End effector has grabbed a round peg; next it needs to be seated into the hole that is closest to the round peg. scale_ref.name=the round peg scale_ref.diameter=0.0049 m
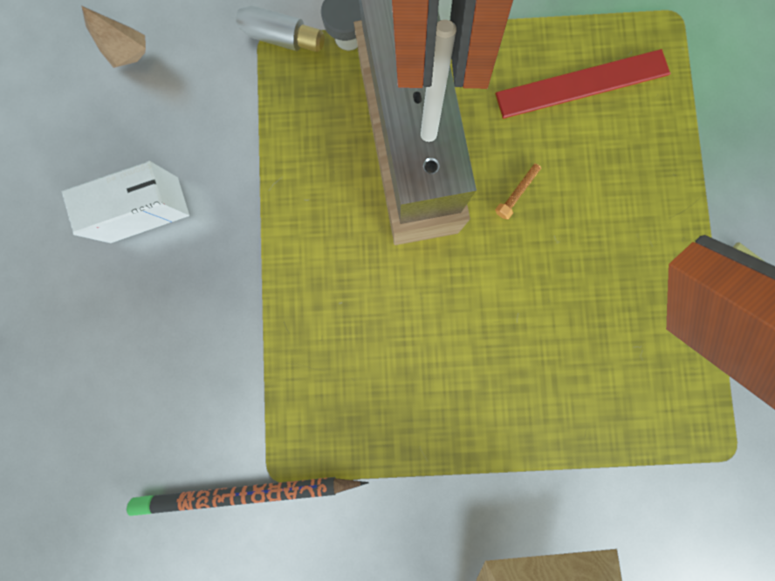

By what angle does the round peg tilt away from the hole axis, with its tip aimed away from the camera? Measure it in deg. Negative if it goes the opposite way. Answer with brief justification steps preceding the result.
Tip at x=428, y=135
30 mm back along its center line: x=440, y=59
If it were straight, that would be at x=438, y=82
The difference has a component of 24.5 px away from the camera
At about 4.11 px/mm, that's 24.5 / 4.11 = 6.0 mm
Its back end leans asin(6.0 / 30) = 12° that way, so its tip points toward the camera
Final answer: -12
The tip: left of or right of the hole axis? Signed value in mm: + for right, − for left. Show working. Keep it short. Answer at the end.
Tip at x=428, y=135, hole at x=431, y=166
Gap along the axis ≈ 34.0 mm
Pushed straight in, it lands at x=421, y=172
Its miss has a component of 8.0 px left
Scale that way ≈ 2.61 px/mm
Offset = 8.0 / 2.61 = 3.1 mm
Final answer: -3.1
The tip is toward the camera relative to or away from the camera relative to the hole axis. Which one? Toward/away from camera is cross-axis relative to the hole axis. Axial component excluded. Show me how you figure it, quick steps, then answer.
Tip at x=428, y=135, hole at x=431, y=166
Gap along the axis ≈ 34.0 mm
Pushed straight in, it lands at x=421, y=172
Its miss has a component of 7.7 px toward the camera
Scale that way ≈ 2.54 px/mm
Offset = 7.7 / 2.54 = 3.0 mm
Final answer: toward
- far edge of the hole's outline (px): x=432, y=159
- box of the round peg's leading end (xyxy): [422, 131, 434, 140]
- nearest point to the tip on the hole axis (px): x=440, y=128
